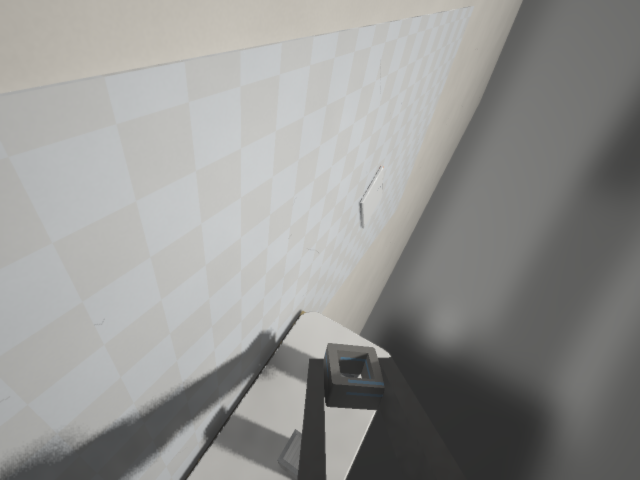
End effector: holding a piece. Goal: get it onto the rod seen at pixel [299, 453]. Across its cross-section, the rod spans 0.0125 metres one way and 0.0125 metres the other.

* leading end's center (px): [348, 386]
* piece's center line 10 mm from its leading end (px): [353, 368]
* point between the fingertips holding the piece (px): [350, 380]
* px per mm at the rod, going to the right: 2.6
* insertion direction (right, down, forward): [-0.05, 0.61, 0.79]
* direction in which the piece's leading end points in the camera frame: [-0.19, 0.88, 0.43]

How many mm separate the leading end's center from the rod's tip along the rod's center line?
Unclear from nearly end-on: probably 0 to 12 mm. A side view would settle it.
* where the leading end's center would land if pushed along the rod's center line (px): [346, 391]
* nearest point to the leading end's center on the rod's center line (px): [299, 451]
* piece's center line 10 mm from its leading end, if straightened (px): [350, 379]

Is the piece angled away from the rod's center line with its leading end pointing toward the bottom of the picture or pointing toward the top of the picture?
down

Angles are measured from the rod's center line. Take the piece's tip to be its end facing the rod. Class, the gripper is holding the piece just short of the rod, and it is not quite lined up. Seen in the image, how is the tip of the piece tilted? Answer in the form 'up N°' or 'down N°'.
down 26°

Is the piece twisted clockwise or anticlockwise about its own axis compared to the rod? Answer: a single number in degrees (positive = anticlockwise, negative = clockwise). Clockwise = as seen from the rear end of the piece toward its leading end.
32

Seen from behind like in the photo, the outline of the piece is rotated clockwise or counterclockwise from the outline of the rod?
counterclockwise

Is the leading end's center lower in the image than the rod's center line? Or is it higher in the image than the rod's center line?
higher

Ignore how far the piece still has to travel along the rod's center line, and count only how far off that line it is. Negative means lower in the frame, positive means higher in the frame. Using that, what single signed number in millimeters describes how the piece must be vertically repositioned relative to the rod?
-23 mm

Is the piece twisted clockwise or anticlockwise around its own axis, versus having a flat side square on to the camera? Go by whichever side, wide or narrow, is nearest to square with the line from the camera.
anticlockwise
